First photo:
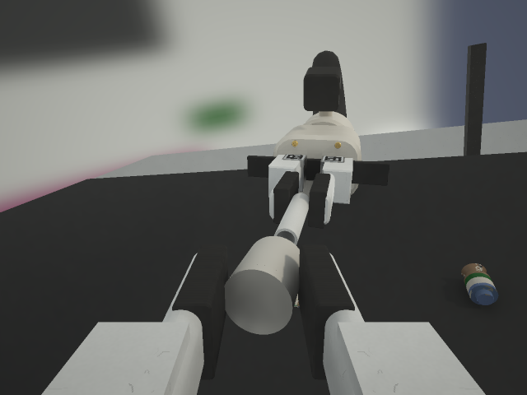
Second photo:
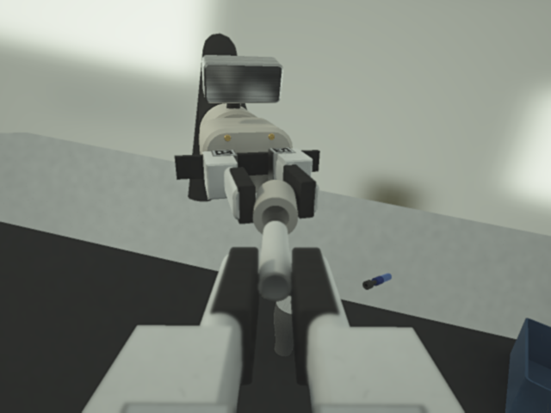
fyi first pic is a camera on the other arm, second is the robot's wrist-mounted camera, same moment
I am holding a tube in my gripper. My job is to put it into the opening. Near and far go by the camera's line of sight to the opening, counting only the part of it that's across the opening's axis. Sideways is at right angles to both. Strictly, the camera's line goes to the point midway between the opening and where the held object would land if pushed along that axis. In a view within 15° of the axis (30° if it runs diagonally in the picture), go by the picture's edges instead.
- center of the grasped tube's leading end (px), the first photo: [285, 239]
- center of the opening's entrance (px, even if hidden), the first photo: [275, 263]
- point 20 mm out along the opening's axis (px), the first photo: [285, 243]
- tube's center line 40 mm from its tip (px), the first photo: [298, 206]
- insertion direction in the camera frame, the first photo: [-0.26, 0.25, -0.93]
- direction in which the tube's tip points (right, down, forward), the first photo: [-0.26, 0.35, -0.90]
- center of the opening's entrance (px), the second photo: [275, 218]
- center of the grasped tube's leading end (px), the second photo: [275, 232]
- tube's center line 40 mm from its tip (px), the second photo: [275, 274]
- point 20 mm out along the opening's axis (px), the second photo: [275, 236]
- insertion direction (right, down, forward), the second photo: [0.00, -0.39, 0.92]
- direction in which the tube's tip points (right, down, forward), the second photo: [0.00, -0.29, 0.96]
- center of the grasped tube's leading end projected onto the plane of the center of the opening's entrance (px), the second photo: [275, 214]
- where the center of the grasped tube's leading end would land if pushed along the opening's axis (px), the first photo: [275, 258]
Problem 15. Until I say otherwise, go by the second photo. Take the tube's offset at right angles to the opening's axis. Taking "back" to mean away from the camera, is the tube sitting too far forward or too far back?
too far forward
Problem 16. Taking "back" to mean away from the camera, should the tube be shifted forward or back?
back
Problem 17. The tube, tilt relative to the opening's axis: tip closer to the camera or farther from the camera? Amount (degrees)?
farther, 6.0 degrees
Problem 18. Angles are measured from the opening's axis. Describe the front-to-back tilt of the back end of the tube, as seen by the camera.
Leaning toward the camera
